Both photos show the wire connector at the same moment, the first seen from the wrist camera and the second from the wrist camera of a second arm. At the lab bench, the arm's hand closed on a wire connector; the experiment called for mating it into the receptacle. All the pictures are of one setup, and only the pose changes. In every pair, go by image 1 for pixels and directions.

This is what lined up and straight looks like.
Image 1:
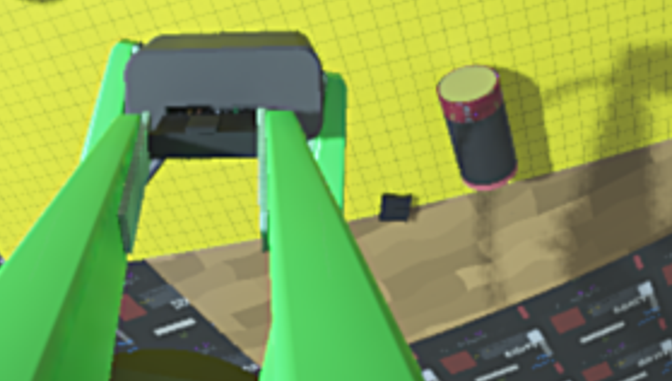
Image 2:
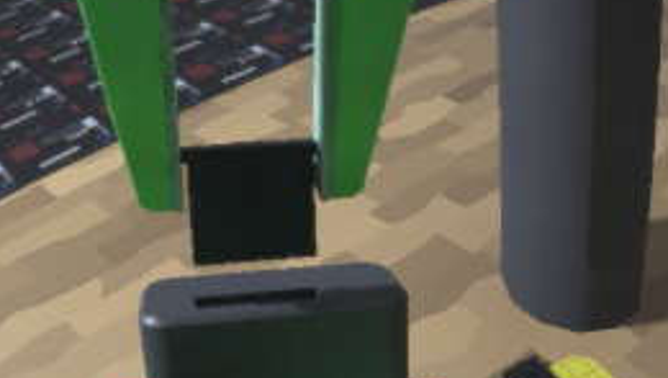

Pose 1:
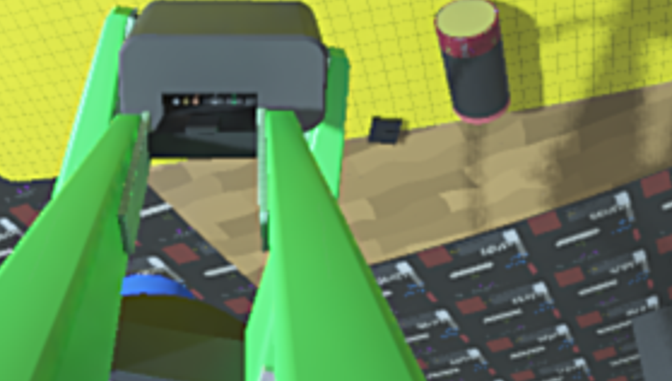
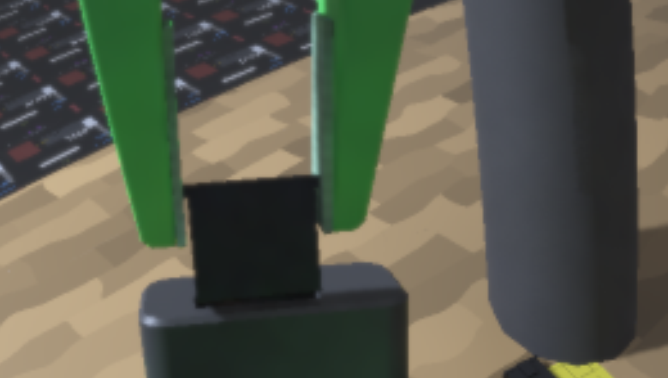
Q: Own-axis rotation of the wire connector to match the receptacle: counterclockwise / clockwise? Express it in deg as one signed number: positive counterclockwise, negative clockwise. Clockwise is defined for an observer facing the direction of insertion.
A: -2
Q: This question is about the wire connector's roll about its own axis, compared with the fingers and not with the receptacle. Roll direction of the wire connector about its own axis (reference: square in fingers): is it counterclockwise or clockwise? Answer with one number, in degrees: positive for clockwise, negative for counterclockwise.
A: 0
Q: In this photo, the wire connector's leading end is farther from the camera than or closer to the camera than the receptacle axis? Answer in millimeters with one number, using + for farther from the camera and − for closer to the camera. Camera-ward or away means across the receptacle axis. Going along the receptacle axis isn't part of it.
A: 3.6
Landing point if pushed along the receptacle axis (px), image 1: [209, 121]

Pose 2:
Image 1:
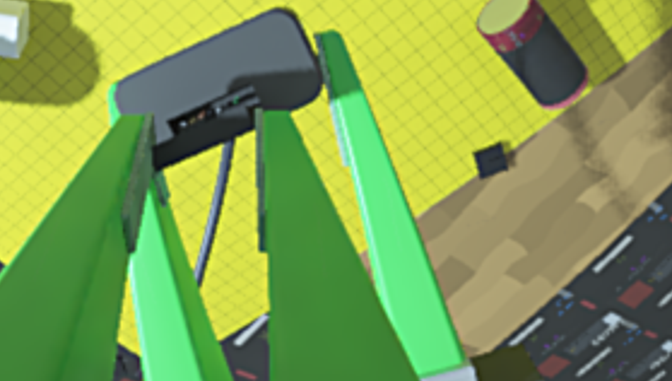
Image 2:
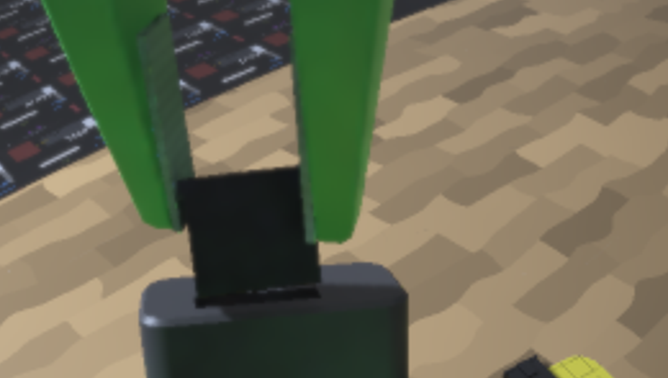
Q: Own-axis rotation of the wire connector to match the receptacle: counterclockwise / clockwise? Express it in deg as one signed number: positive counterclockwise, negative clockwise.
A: 0
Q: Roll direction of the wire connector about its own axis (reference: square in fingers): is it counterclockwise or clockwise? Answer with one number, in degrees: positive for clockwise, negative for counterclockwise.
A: -22
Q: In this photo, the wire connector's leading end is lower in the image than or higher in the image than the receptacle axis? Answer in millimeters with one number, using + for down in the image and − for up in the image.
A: 3.3
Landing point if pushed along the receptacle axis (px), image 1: [220, 128]

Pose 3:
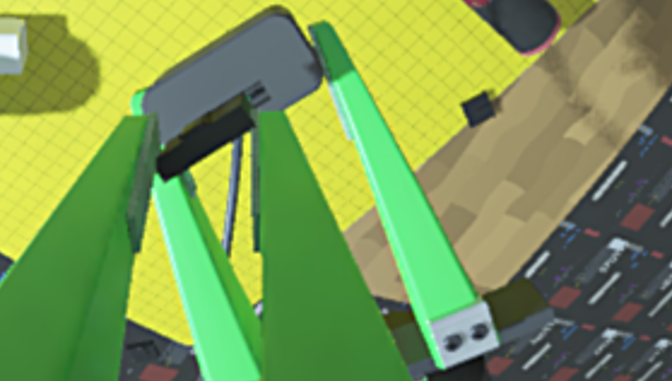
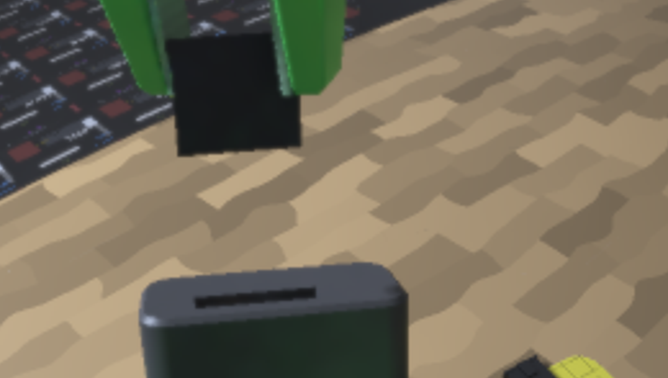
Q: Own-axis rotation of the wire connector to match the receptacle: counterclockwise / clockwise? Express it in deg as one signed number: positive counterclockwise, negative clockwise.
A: -1
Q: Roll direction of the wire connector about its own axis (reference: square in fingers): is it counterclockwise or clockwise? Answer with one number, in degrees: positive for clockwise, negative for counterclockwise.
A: -32
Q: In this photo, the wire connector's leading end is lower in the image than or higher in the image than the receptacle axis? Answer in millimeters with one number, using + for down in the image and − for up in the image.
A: -1.9
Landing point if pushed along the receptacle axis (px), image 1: [219, 103]

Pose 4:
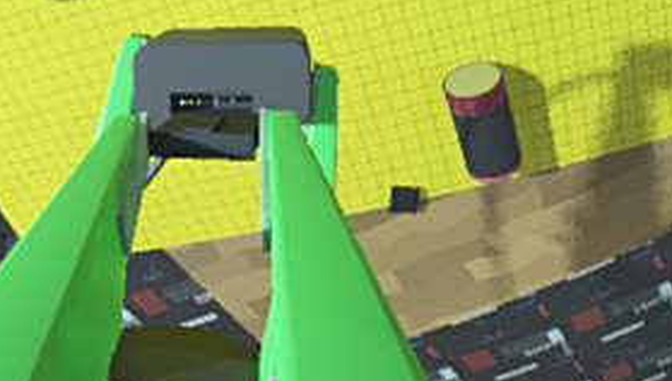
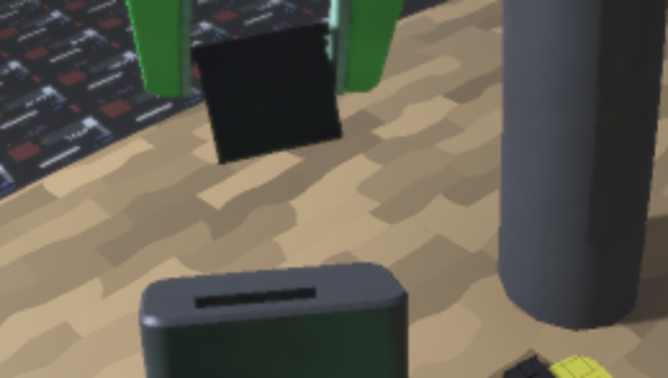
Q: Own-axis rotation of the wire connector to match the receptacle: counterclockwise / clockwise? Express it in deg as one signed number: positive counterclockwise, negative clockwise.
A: 0
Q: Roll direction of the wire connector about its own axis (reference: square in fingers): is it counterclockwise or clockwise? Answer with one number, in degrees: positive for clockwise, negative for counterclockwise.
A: 0
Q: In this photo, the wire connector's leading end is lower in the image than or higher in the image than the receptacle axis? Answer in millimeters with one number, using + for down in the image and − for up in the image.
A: -0.7
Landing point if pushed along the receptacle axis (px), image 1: [230, 100]

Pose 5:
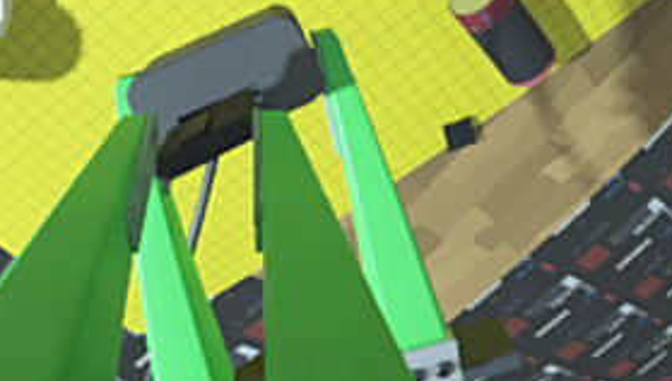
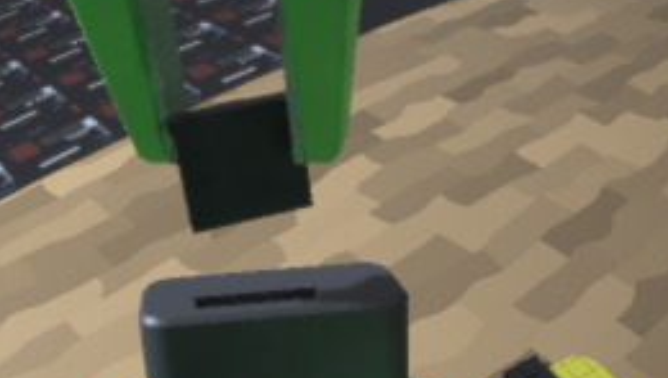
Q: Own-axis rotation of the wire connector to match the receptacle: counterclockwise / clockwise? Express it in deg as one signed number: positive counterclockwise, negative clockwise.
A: -6
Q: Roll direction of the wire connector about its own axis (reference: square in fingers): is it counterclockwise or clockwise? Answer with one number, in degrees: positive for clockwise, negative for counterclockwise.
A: -29
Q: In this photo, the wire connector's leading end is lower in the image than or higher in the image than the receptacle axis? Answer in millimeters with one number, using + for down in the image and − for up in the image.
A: -1.7
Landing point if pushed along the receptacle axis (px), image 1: [217, 104]
